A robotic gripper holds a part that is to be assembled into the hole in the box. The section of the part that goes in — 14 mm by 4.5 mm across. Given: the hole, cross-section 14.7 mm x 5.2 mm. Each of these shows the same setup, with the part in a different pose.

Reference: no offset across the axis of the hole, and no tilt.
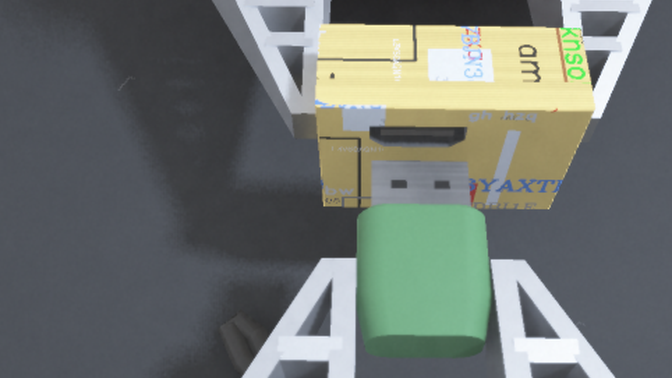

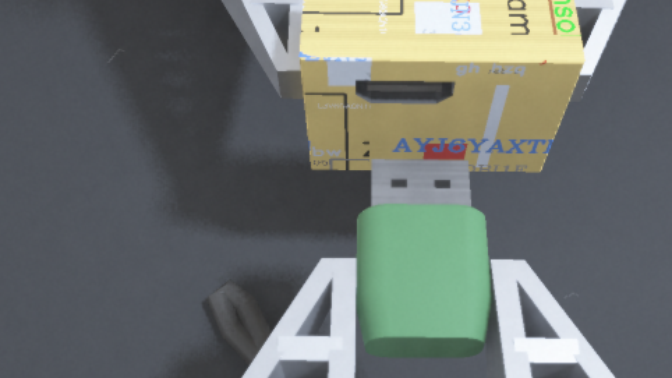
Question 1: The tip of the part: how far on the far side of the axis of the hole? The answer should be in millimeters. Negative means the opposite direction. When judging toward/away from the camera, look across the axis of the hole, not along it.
4.4
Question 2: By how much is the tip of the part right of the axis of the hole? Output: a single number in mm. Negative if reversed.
1.8
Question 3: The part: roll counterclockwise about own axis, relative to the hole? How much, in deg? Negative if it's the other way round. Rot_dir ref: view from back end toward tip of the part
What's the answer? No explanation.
0
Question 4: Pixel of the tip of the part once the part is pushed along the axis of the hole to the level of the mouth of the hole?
(416,110)

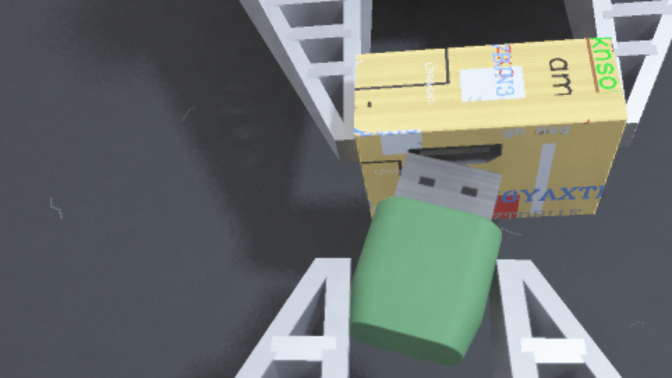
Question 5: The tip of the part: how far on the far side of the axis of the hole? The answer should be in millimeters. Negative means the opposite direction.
-5.4
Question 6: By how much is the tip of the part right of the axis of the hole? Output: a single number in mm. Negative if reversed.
-0.3
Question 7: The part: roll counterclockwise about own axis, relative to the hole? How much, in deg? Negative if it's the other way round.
-4
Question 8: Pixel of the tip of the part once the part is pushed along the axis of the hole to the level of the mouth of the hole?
(451,135)
